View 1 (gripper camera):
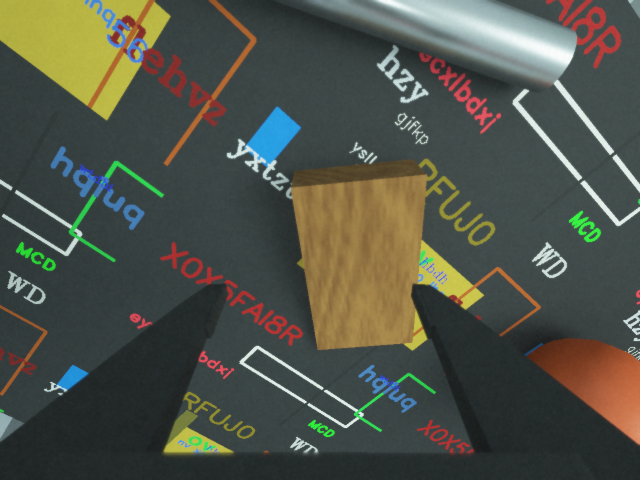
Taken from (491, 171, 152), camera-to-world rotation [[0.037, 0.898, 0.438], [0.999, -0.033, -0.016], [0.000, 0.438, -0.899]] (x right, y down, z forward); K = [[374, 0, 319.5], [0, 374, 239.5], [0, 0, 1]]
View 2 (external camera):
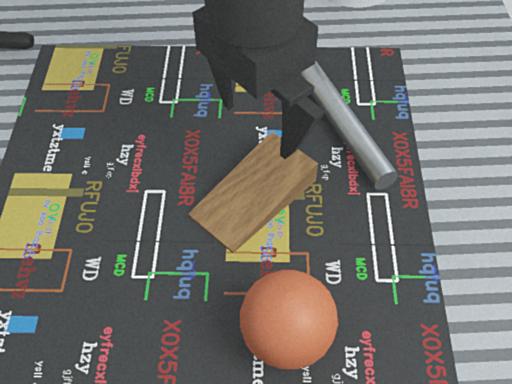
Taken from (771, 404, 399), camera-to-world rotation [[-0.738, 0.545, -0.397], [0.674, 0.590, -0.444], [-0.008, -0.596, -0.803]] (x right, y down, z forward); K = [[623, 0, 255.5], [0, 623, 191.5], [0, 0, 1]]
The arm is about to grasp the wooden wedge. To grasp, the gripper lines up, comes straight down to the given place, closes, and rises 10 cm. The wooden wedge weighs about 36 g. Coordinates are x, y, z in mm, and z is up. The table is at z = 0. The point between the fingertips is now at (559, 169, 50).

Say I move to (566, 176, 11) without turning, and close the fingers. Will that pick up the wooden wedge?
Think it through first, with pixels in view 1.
Open fingertips: (265, 251) and (406, 251)
Their height above the table: 11 mm
Way in: a finger hits the wooden wedge at (410, 250).
Answer: No.
